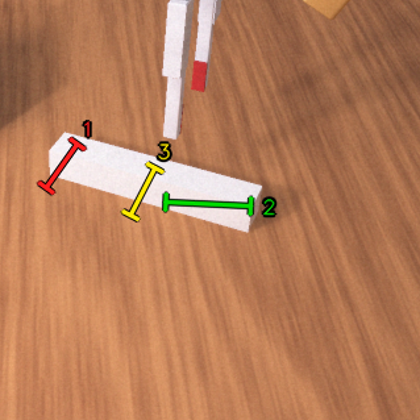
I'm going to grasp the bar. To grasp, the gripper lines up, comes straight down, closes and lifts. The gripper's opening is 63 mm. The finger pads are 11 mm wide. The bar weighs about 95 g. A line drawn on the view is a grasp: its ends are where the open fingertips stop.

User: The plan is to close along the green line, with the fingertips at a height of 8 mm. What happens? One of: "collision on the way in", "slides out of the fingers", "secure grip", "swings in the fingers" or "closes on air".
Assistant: collision on the way in
